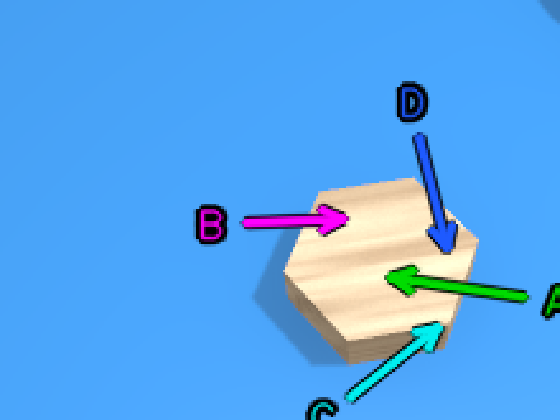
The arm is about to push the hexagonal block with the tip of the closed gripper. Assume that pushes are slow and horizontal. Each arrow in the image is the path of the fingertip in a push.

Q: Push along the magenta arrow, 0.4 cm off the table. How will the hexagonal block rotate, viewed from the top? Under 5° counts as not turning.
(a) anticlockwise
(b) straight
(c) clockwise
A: c
